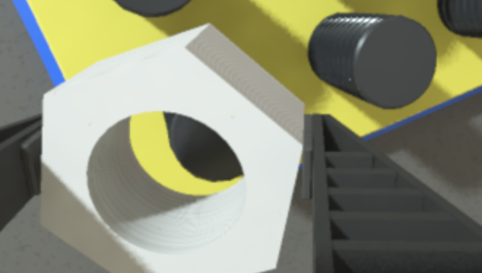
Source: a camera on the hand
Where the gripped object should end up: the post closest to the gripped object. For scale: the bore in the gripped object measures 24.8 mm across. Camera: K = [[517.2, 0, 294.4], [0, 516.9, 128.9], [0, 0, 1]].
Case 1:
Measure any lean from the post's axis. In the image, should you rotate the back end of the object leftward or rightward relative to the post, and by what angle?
Rightward, 18°
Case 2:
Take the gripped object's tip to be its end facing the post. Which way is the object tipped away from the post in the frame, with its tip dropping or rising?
rising
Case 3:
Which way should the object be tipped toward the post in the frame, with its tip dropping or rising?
dropping
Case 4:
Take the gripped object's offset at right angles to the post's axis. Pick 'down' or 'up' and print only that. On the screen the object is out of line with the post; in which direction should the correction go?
down
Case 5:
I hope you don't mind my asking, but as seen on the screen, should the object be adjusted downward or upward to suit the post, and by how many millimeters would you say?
Downward, 5.0 mm
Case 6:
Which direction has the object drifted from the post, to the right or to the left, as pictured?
It has drifted to the left.
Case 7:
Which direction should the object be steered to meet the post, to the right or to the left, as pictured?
It should be steered to the right.
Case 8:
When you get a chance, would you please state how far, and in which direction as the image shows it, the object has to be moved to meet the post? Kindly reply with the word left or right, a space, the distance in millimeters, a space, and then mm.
right 7.8 mm
